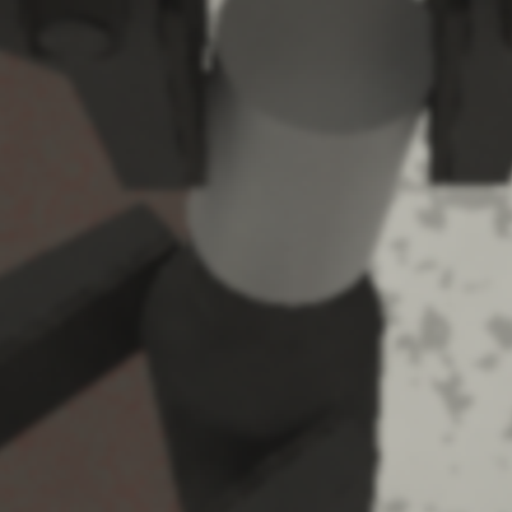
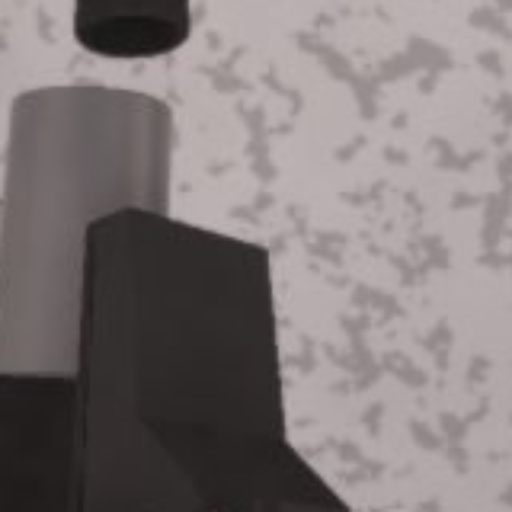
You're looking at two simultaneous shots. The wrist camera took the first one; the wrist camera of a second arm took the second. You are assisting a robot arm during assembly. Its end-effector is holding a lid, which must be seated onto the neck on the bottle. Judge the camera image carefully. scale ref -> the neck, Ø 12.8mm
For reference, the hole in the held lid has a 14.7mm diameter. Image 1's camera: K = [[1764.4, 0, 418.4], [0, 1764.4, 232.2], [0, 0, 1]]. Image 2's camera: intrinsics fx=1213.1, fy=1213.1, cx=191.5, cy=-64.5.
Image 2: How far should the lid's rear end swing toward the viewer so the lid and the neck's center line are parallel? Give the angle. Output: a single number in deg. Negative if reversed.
8
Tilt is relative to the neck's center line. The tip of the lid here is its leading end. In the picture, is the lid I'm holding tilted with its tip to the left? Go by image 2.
No
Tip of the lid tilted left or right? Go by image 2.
Right
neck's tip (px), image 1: (256, 231)
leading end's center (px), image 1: (285, 219)
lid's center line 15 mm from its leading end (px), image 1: (307, 126)
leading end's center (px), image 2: (92, 106)
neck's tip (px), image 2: (132, 36)
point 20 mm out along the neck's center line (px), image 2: (136, 215)
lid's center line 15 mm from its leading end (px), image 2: (82, 250)
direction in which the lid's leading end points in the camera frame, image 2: [0.04, -0.93, 0.38]
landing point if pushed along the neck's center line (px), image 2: (92, 37)
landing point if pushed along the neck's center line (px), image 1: (287, 261)
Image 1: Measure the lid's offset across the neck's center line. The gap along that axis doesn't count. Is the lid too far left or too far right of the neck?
right
